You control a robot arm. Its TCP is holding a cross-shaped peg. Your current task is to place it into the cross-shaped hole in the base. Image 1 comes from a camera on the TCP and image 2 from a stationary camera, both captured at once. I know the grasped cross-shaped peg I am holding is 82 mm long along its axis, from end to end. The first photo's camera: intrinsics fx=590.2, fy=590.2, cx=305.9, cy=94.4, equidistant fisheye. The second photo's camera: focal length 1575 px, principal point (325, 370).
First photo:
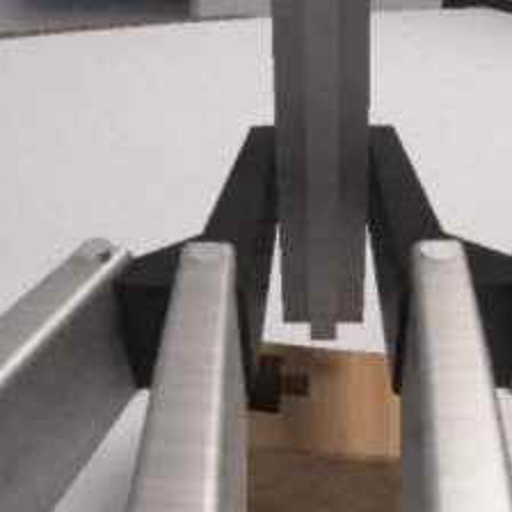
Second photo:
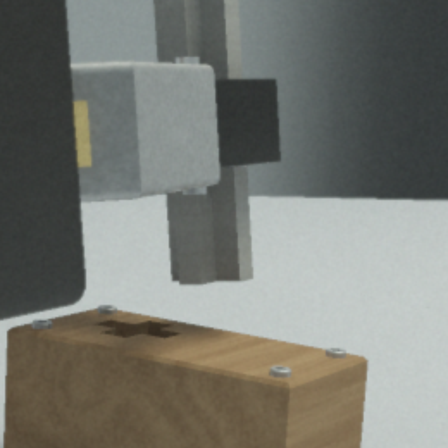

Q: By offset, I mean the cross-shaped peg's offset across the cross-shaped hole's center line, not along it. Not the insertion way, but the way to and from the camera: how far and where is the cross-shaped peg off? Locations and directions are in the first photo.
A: 13.6 mm too far from the camera
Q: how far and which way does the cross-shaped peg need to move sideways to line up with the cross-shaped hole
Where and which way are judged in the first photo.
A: 10.6 mm left
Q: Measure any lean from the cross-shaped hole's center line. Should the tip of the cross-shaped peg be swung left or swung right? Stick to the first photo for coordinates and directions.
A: It should be swung left.
